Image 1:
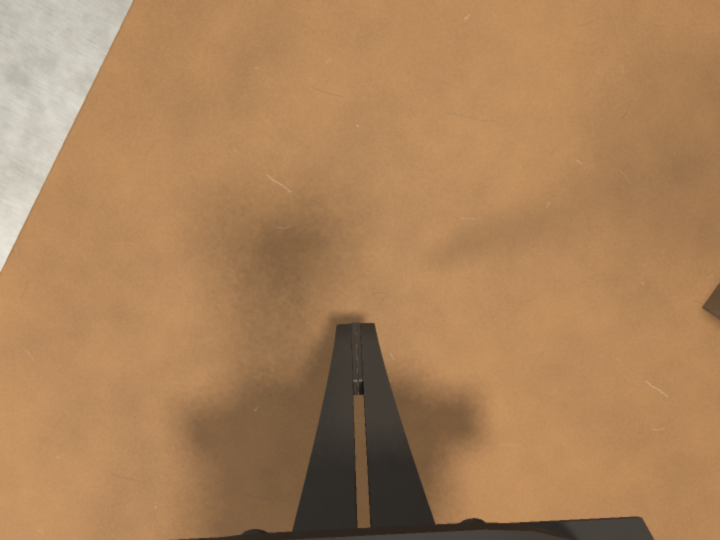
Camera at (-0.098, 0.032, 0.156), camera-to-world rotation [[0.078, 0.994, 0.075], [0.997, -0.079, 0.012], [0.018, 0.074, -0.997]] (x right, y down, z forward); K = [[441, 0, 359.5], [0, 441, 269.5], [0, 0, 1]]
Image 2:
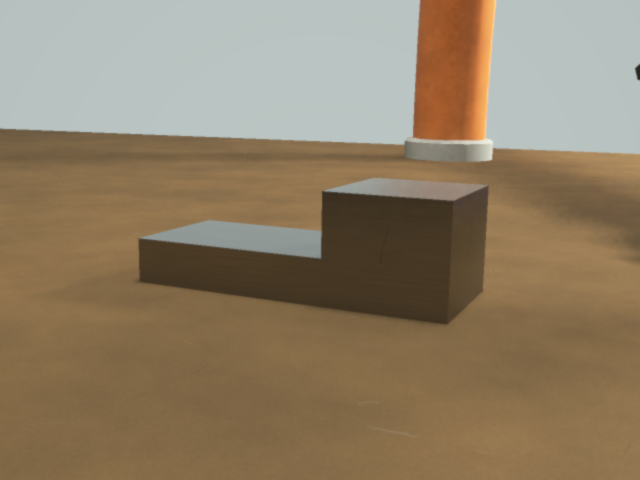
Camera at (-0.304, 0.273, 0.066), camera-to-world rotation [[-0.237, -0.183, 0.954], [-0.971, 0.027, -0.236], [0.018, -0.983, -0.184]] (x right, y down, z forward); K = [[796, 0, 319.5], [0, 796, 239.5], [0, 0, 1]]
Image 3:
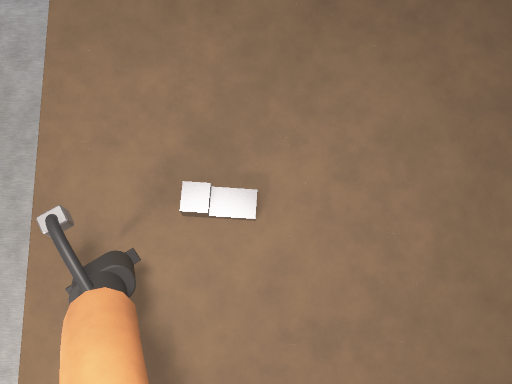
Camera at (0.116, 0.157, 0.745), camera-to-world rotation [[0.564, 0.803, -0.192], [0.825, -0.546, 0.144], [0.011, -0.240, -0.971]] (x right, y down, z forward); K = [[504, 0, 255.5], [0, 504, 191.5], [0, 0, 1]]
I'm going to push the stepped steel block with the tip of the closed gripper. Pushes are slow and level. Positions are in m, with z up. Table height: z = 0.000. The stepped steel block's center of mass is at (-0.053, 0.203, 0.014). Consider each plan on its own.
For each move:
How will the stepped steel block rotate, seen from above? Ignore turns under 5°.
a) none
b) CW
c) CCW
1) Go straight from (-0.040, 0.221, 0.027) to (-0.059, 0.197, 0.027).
a
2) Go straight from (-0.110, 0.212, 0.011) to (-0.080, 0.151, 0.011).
c
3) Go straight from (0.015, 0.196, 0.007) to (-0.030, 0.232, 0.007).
c
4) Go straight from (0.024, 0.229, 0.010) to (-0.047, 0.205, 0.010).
c
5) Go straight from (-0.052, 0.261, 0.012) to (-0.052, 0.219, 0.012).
b
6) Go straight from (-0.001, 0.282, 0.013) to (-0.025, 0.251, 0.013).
a
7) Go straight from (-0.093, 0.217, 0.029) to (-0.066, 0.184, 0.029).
c
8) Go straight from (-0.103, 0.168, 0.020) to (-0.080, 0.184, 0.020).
a
